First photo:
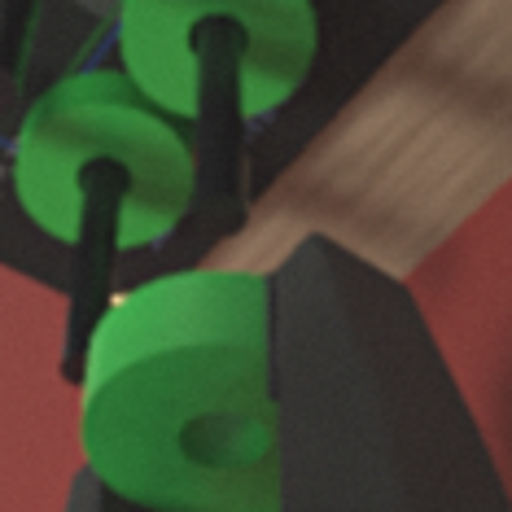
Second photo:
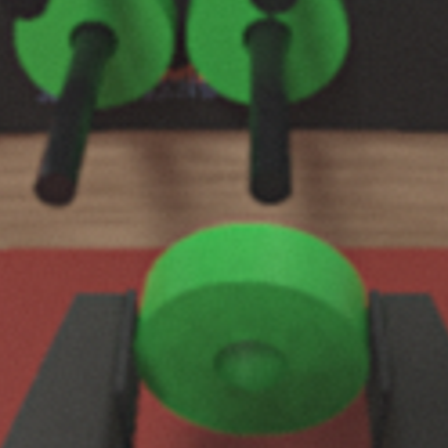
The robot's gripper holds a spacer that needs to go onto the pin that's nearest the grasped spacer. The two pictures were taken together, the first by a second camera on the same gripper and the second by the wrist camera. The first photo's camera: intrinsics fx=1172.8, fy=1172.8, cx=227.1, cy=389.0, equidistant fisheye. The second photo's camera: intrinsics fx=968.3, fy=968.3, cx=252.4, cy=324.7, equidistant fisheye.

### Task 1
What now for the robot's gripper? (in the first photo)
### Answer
Tilt the spacer's rear end 3 degrees towards the camera, pivoting on its leading end. Shift the spacer 2.7 mm towards the camera. Then push it straight on.
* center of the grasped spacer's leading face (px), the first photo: x=224, y=366
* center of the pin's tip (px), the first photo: x=221, y=217
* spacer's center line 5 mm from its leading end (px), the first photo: x=223, y=404
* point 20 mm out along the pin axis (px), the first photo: x=223, y=341
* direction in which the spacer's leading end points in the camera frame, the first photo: [0.02, -0.75, 0.66]
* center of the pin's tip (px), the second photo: x=270, y=188
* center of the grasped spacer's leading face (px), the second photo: x=255, y=306
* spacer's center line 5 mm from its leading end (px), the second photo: x=252, y=336
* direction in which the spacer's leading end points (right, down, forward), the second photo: [0.06, -0.73, 0.68]
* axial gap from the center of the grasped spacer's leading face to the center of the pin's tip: 20.8 mm
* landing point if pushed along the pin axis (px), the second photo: x=255, y=198
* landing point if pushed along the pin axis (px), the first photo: x=222, y=236
